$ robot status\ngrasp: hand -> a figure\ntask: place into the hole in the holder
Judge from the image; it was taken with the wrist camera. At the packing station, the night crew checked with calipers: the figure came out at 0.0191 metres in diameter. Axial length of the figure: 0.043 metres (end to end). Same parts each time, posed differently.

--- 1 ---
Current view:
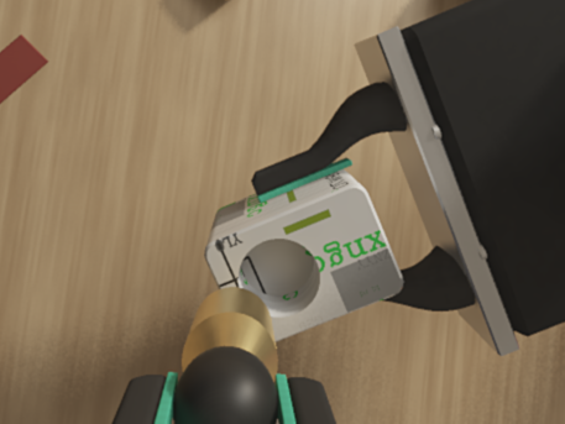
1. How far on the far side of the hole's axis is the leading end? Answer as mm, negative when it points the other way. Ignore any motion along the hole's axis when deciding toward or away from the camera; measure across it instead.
11.4

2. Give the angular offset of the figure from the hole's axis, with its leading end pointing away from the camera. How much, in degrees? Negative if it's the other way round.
11.1

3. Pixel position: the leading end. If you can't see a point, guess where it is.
[233, 326]

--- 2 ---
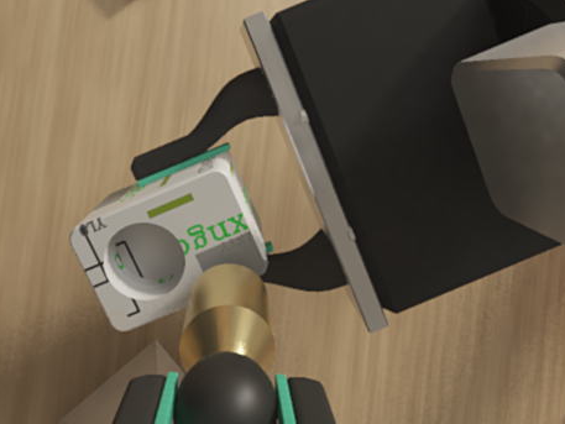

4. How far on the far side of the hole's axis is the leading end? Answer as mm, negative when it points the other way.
3.7

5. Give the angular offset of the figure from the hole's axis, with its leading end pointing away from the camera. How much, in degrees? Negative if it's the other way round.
0.0

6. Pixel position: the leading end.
[229, 300]

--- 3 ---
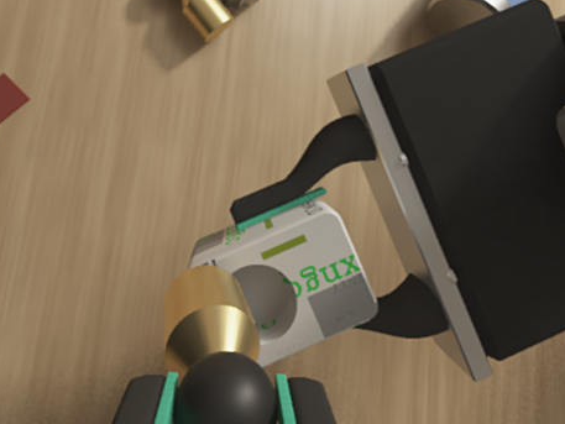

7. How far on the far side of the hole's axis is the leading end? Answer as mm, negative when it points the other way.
-1.3

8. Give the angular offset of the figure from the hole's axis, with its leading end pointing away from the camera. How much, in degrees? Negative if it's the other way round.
-6.8

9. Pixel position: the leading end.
[203, 302]
